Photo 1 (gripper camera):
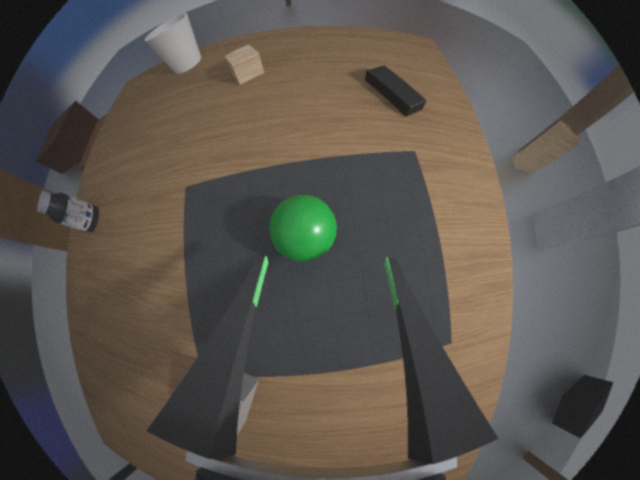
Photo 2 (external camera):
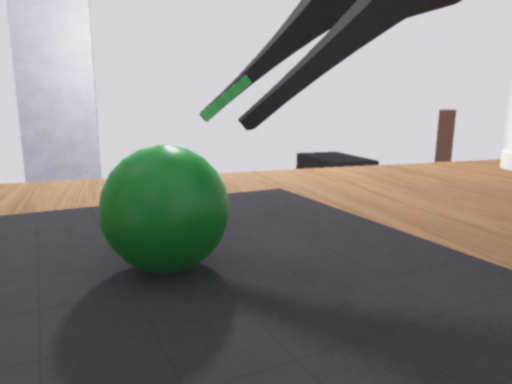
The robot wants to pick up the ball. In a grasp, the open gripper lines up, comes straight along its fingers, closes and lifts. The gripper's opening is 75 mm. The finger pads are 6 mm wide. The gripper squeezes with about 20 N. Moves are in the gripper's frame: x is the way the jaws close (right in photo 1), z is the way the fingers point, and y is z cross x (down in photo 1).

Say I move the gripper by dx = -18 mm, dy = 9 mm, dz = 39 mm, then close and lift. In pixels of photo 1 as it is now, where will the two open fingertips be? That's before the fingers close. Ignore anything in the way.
[258, 232] and [351, 232]

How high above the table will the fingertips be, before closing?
30 mm

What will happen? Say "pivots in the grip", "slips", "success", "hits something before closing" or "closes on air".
success

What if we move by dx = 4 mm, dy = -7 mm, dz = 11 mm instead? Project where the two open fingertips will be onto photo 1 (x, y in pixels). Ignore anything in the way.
[274, 239] and [389, 240]

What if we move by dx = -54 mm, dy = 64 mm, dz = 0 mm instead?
[224, 306] and [306, 312]

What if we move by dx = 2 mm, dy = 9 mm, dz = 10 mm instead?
[275, 257] and [383, 259]

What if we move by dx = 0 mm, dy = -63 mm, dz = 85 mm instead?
[281, 128] and [373, 128]

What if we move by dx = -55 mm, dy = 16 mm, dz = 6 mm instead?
[206, 265] and [301, 270]

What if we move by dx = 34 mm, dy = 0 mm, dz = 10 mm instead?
[320, 249] and [427, 249]

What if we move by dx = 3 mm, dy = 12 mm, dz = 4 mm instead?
[276, 268] and [385, 269]
